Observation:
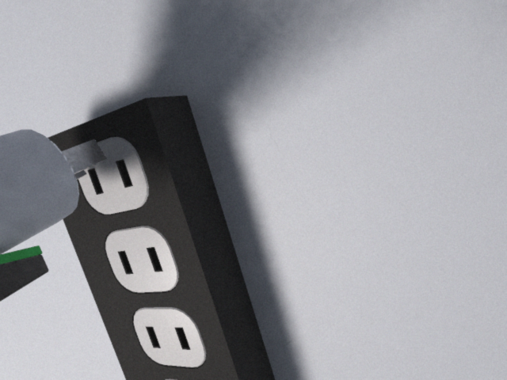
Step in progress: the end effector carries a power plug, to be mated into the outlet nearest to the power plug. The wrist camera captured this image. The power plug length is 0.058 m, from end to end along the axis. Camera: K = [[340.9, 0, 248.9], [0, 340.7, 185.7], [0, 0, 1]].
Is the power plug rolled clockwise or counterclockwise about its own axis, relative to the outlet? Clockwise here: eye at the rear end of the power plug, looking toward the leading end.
counterclockwise
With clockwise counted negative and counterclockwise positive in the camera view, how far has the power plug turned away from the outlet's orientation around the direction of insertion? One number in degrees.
+12°
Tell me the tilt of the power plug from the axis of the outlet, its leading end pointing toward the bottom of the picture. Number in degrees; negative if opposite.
-8
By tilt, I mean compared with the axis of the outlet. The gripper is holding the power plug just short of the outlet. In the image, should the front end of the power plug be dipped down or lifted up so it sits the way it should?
down
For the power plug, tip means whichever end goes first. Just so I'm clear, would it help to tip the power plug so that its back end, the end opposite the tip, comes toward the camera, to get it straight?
Yes
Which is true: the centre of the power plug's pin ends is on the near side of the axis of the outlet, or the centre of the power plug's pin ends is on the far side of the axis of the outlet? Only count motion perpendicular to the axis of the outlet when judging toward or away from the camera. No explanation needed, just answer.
far side
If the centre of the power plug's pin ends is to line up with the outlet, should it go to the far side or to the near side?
near side
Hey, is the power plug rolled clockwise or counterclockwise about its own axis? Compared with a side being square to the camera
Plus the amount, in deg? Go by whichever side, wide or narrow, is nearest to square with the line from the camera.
9 degrees counterclockwise
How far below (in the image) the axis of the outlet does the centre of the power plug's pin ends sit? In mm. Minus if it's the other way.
-7
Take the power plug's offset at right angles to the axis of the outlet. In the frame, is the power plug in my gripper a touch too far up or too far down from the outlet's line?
up
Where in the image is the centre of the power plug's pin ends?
(90,157)
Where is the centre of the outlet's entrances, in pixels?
(109,177)
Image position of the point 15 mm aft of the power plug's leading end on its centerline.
(43,178)
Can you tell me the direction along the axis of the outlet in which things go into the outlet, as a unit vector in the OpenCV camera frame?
[0.41, -0.27, 0.87]
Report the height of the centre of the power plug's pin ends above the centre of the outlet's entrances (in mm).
2
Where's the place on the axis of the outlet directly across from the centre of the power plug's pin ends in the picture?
(103,179)
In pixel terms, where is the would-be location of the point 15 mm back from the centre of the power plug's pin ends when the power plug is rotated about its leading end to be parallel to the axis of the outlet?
(42,169)
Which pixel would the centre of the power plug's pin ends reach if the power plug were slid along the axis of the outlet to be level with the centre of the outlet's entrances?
(96,156)
